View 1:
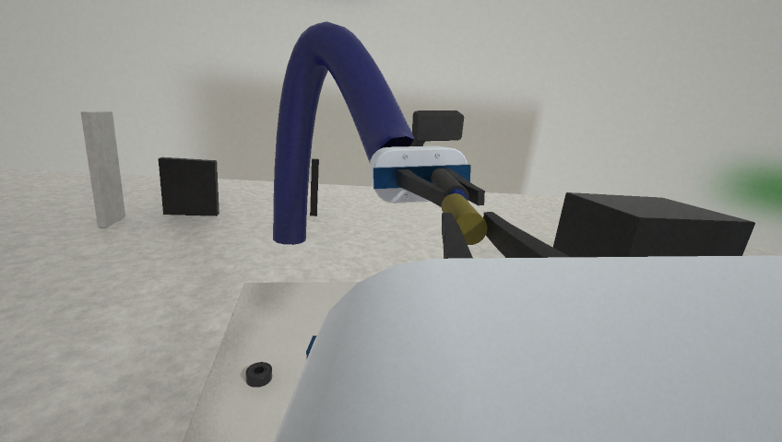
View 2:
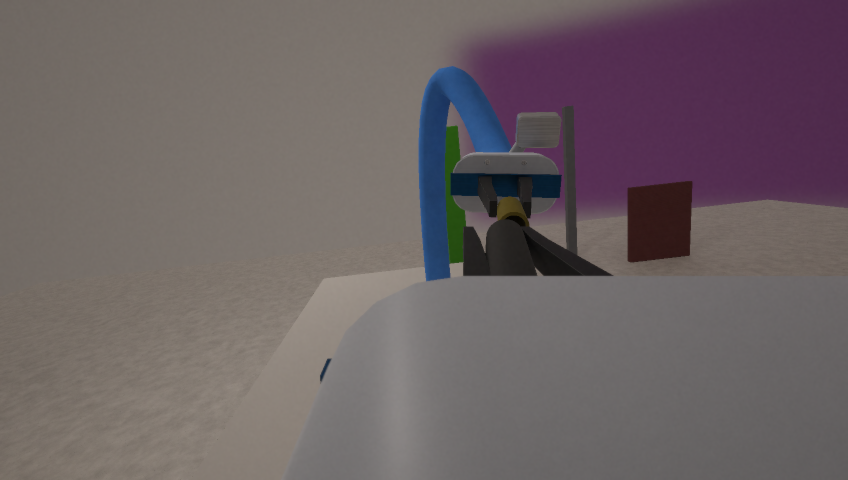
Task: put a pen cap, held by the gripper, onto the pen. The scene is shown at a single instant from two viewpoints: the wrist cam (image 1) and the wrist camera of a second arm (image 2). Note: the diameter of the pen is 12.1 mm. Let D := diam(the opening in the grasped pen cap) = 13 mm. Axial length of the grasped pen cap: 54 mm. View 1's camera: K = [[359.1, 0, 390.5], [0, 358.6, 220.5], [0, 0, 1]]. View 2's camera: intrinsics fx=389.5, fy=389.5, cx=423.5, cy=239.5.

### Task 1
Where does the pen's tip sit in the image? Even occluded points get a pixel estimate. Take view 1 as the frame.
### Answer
[460, 201]

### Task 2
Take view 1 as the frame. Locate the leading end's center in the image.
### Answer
[454, 206]

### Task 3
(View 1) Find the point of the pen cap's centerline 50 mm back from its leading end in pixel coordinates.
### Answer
[468, 226]

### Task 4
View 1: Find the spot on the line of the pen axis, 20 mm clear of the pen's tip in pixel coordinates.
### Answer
[465, 208]

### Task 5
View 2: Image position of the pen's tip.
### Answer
[503, 229]

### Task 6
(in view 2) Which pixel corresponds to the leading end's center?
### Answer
[513, 227]

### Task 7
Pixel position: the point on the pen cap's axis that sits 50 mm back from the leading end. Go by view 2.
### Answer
[509, 210]

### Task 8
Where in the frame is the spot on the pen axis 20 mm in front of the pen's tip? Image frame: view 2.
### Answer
[502, 221]

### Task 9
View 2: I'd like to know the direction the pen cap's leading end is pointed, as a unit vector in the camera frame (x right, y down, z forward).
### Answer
[-0.17, 0.26, -0.95]

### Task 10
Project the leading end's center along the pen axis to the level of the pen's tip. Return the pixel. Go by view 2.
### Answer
[514, 231]

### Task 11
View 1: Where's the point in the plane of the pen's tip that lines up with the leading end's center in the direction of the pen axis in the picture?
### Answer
[452, 203]

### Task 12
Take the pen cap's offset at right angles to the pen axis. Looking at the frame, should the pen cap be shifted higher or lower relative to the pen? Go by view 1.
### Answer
Higher

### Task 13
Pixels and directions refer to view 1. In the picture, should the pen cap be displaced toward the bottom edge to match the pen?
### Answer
No

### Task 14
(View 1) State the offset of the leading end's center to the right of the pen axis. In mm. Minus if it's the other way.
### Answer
-5.4

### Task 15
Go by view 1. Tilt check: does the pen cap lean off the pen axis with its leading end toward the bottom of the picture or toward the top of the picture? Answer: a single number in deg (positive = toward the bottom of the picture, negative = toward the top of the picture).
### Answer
0

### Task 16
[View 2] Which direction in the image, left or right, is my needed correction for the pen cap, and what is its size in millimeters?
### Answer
Left, 5.4 mm

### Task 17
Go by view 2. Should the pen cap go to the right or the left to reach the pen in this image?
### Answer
The left

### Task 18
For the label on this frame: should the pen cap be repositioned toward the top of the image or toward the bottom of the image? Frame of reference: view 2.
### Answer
Top

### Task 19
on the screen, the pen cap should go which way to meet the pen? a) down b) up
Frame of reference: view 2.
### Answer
b
